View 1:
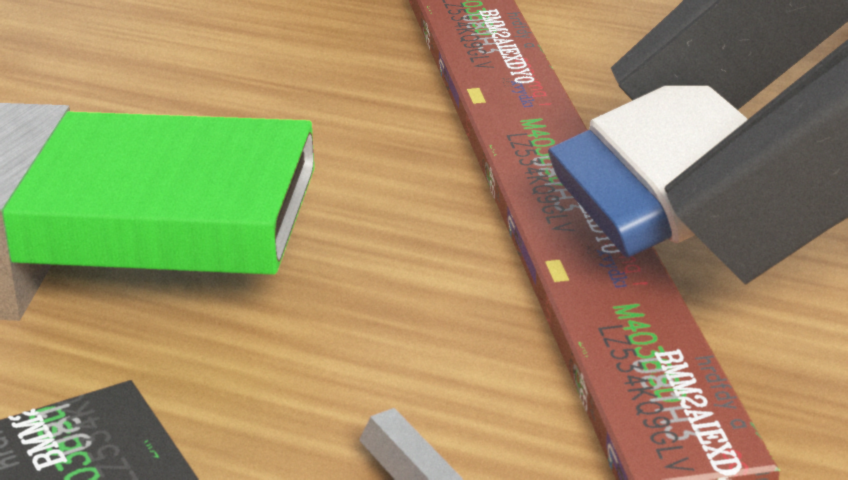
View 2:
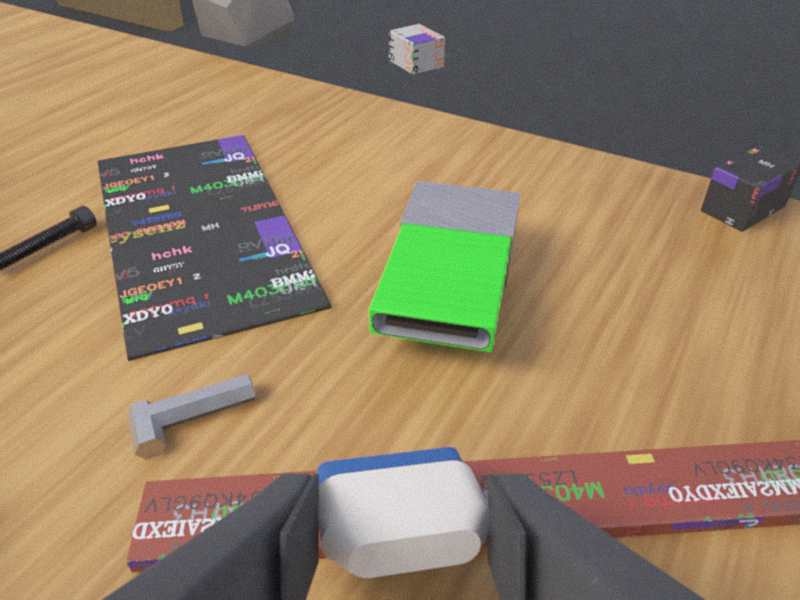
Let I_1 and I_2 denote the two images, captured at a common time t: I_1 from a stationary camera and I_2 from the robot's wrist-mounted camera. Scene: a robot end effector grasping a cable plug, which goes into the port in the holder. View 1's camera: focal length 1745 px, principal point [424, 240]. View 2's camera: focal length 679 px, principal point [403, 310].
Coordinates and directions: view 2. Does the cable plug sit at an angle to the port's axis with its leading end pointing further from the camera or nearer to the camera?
further

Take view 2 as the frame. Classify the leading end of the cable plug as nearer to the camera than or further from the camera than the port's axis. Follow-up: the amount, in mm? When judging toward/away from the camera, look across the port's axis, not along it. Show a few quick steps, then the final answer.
View 2: leading end at [388, 466], port at [430, 330]
View 1: leading end at [585, 201], port at [295, 194]
Let g be the gap along the axis, d the offset away from view 2's camera, and s the offset to the right in view 2
s ≈ -0.8 mm
In view 2 it looks 33.2 mm out along the axis: 0.69 g + 0.73 d = 33.2
In view 1 it looks 48.4 mm out along the axis: 0.98 g + 0.06 d + 0.18 s = 48.4
Solving: g = 49.6 mm, d = -1.4 mm
So: 1.4 mm nearer

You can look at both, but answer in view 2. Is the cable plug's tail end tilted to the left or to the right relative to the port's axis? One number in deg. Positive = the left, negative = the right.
-20
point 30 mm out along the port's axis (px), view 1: [469, 201]
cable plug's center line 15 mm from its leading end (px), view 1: [665, 164]
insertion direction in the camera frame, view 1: [-0.99, -0.04, 0.11]
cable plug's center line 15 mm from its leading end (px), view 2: [401, 507]
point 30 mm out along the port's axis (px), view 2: [408, 408]
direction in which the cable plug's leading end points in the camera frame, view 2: [-0.20, -0.39, 0.90]
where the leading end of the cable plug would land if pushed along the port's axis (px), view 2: [428, 327]
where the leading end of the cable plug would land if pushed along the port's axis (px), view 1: [294, 189]
